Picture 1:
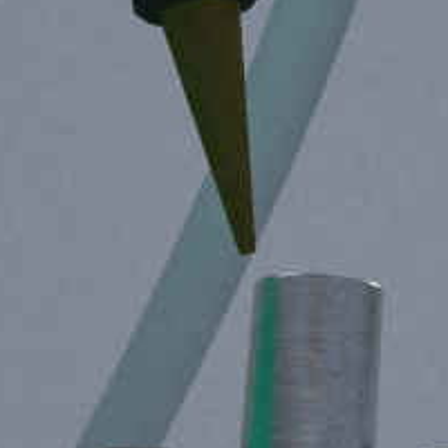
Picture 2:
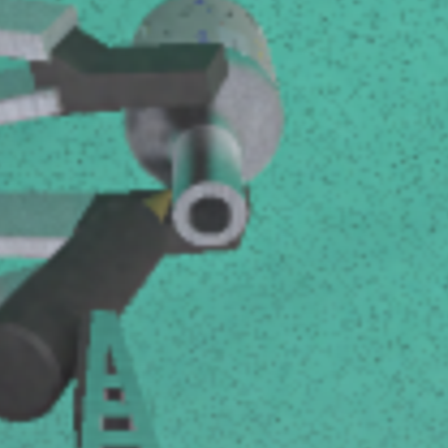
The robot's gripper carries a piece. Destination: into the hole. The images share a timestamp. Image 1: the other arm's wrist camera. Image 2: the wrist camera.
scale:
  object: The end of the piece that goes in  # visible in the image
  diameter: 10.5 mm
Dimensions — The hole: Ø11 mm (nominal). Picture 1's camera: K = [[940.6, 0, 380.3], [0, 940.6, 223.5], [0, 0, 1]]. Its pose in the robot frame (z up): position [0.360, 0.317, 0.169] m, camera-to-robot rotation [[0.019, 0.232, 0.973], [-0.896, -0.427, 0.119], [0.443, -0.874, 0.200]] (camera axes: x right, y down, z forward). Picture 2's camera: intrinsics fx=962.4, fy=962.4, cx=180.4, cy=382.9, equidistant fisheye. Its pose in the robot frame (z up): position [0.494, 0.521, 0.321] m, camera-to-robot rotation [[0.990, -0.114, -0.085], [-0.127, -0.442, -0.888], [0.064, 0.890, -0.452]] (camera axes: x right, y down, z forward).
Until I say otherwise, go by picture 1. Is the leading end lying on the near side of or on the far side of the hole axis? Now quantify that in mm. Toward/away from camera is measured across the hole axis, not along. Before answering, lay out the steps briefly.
Picture 1: leading end at [247, 254], hole at [319, 285]
Picture 2: leading end at [168, 193], hole at [210, 215]
Let g be the gap along the axis, d the offset away from picture 1's camera, and s the offset to the right in picture 1
s ≈ -9.7 mm
In picture 1 it looks 3.4 mm out along the axis: 0.99 g - 0.16 d - 0.01 s = 3.4
In picture 2 it looks -9.4 mm across the axis (right is positive): 0.98 d + 0.2 s = -9.4
Solving: g = 2.1 mm, d = -7.6 mm
Answer: Near side, 7.6 mm
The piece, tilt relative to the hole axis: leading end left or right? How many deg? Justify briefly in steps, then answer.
Leading end at [247, 254]
30 mm back along its center line: [202, 25]
If it were straight, that would be at [267, 37]
The difference has a component of 62.0 px left
At about 7.66 px/mm, that's 62.0 / 7.66 = 8.1 mm
Its back end leans asin(8.1 / 30) = 16° that way, so its leading end points right
Answer: Right, 16 degrees
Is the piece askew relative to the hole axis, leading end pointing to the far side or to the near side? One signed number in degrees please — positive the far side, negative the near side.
10
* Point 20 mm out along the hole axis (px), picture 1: [329, 145]
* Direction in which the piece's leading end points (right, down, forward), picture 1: [0.20, 0.98, -0.03]
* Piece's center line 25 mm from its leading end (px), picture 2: [139, 225]
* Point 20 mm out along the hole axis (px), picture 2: [213, 261]
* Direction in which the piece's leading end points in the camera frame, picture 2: [0.23, -0.45, 0.86]
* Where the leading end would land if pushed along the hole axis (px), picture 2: [168, 189]
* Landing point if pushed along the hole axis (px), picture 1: [246, 270]
